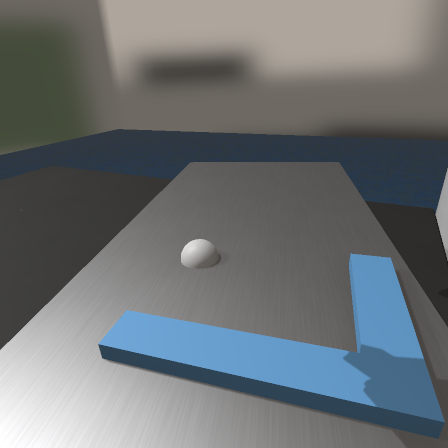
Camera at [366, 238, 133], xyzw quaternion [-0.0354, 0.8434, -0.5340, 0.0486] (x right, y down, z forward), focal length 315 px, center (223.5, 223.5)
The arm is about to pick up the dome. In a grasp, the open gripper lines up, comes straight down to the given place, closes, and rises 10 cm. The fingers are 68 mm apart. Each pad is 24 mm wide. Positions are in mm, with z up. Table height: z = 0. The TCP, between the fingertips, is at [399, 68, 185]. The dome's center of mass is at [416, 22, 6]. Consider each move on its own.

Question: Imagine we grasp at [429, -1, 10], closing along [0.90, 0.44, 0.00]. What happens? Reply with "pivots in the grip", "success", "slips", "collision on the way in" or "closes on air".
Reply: closes on air

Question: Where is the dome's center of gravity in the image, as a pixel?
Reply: [199, 251]

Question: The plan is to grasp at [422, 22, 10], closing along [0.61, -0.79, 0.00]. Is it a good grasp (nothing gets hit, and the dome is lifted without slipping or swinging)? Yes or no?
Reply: No
